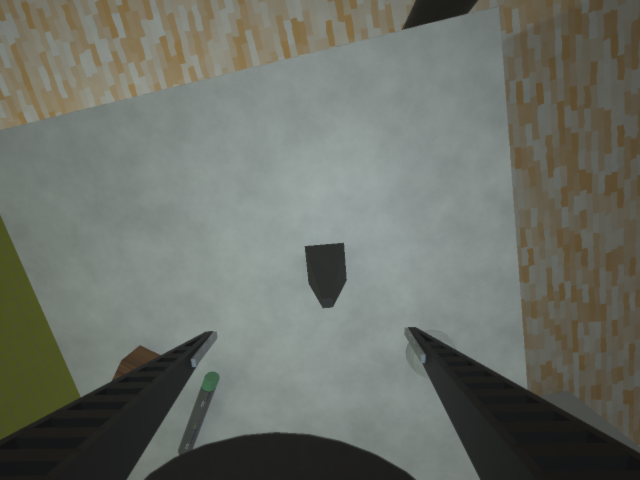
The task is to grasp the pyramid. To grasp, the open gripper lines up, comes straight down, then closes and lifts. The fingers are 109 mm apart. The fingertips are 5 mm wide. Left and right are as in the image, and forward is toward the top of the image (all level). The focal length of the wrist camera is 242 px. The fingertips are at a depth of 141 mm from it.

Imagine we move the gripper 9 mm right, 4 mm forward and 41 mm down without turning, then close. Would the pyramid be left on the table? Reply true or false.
false

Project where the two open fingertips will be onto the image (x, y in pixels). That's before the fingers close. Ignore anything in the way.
(252, 298) and (397, 295)

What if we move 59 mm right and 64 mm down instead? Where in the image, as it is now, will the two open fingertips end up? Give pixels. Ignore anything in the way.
(319, 292) and (449, 289)

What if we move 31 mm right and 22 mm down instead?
(276, 316) and (439, 313)

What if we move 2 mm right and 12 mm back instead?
(221, 352) and (405, 348)

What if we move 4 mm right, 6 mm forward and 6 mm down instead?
(228, 319) and (408, 315)

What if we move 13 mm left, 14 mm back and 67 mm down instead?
(236, 305) and (362, 302)

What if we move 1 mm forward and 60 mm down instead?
(248, 293) and (380, 290)

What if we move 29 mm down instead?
(235, 311) and (390, 308)
